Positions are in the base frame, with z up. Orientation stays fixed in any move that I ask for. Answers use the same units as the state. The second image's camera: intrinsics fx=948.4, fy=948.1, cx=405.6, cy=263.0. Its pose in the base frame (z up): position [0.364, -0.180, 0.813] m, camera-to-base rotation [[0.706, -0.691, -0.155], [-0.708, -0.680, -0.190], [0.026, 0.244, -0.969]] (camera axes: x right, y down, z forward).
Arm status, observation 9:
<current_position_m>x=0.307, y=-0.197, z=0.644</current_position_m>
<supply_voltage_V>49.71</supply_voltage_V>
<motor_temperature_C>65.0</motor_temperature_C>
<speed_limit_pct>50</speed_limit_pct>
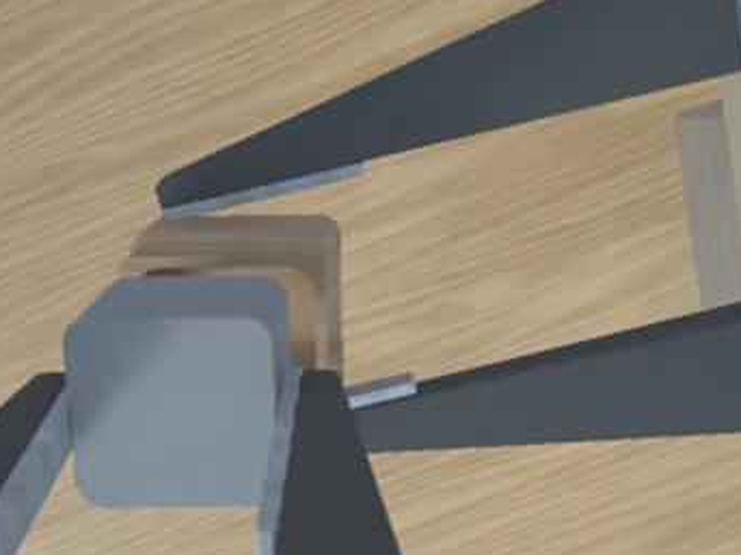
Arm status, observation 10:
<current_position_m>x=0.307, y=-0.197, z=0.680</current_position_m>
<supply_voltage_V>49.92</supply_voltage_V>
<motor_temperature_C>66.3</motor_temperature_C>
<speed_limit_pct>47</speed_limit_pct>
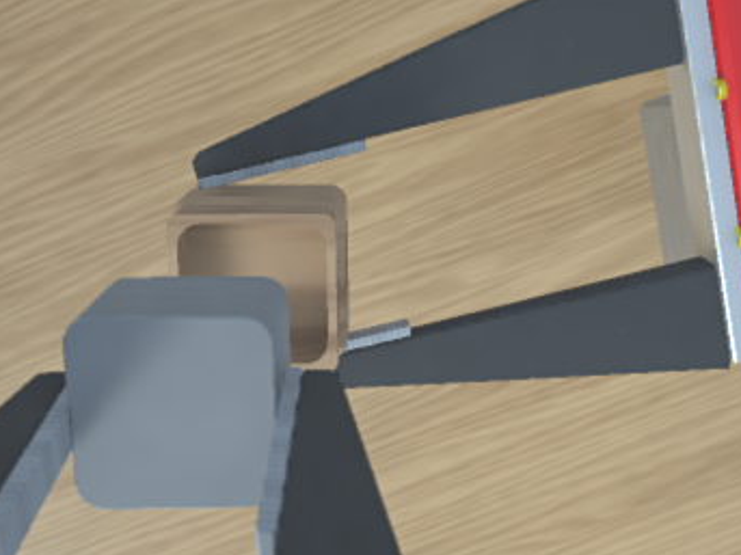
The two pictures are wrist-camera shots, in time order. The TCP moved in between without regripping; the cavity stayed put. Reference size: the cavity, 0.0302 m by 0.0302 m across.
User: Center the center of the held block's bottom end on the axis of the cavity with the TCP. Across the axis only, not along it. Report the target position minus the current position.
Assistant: x=0.000, y=-0.003, z=0.000
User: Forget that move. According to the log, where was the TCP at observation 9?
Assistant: x=0.307, y=-0.197, z=0.644
